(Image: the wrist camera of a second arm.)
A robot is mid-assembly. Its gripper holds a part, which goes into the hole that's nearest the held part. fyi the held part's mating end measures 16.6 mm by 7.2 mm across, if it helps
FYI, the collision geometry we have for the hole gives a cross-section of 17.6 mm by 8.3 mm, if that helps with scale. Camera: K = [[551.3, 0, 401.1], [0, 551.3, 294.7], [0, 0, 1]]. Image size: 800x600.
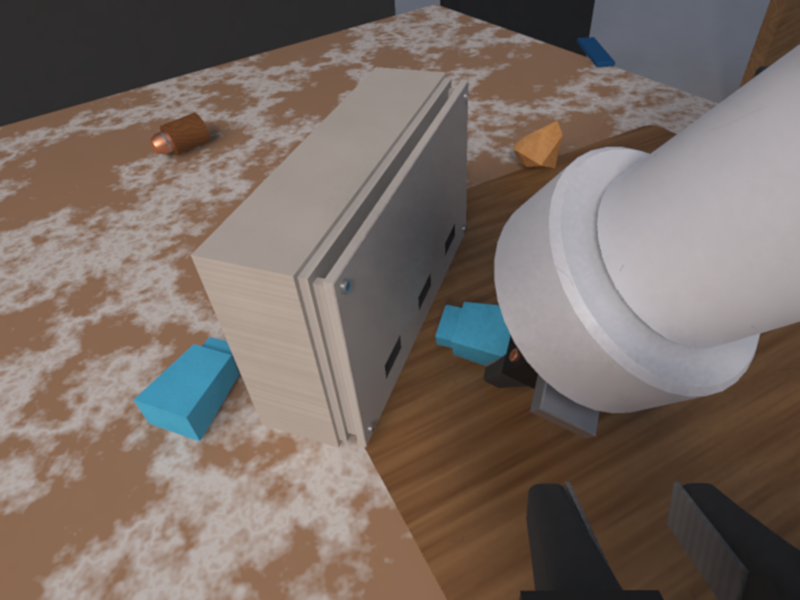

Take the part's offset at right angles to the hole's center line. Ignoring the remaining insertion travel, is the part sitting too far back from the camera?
No.

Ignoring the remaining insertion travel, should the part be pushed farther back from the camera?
Yes.

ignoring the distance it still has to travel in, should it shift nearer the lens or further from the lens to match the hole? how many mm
further from the lens, 4 mm

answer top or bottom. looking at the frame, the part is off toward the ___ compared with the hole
bottom
